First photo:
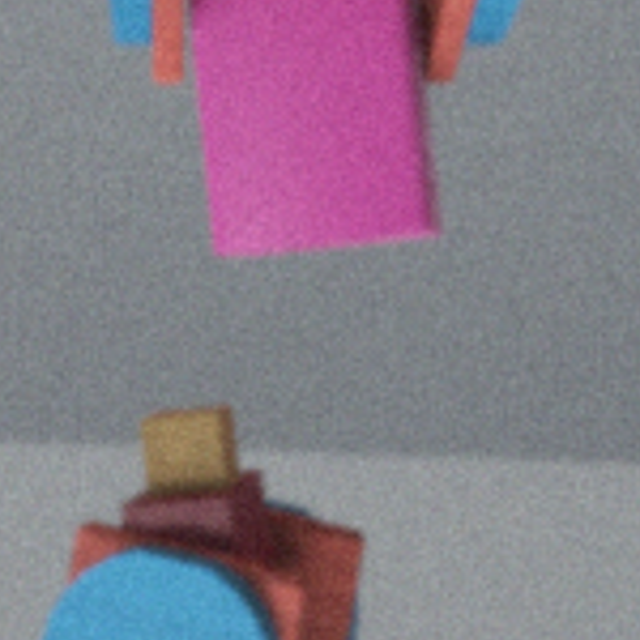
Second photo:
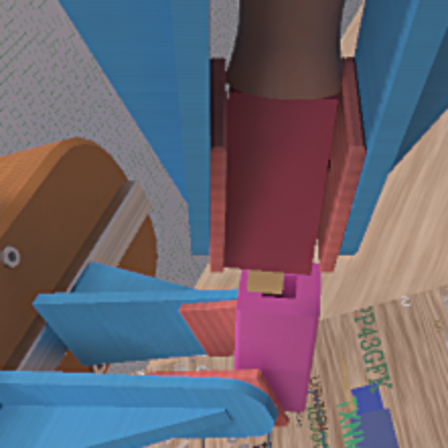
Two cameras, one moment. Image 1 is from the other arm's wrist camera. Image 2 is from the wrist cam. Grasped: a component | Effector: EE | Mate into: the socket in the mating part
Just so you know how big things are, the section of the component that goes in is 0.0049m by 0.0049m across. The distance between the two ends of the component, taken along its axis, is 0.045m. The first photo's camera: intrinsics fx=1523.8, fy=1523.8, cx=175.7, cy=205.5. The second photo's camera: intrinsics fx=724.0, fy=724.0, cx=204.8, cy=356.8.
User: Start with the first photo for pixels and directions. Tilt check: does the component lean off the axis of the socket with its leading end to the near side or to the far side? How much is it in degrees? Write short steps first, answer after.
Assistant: If it were straight, the component would be seen about 94° from end-on
It's seen about 95° from end-on
Its rear end leans 95 - 94 = 1° to the far side, so its leading end points to the near side
=> near side, 1 degree
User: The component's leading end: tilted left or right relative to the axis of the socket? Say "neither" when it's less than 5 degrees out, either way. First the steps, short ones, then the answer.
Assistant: Leading end at (186,412)
10 mm back along its center line: (203,571)
If it were straight, that would be at (203,571)
The difference has a component of 0.6 px right
At about 15.87 px/mm, that's 0.6 / 15.87 = 0.0 mm
Its rear end leans asin(0.0 / 10) = 0° that way
=> neither
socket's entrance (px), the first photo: (334,244)
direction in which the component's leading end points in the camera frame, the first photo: [-0.11, -0.99, 0.05]
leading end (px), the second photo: (265,281)
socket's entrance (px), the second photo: (279,286)
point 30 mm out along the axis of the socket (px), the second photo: (295,116)
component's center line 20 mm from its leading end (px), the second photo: (276,159)
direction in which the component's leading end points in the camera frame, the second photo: [-0.01, 0.68, 0.73]
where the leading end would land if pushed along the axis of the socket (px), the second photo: (262,328)
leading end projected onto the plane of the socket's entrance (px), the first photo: (171,261)
